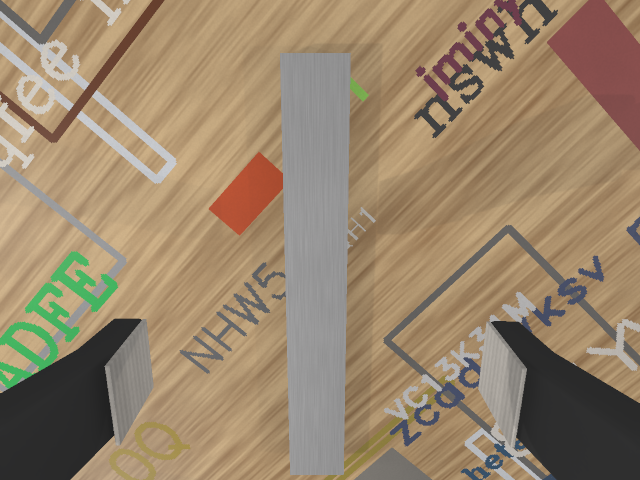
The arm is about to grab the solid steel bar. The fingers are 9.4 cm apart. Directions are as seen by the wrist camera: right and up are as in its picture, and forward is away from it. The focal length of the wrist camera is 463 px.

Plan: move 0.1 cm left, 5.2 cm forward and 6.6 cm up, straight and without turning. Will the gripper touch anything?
No

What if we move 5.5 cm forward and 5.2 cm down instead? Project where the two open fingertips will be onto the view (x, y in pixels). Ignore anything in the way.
[200, 449] and [434, 450]

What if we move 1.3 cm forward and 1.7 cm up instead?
[165, 288] and [467, 290]
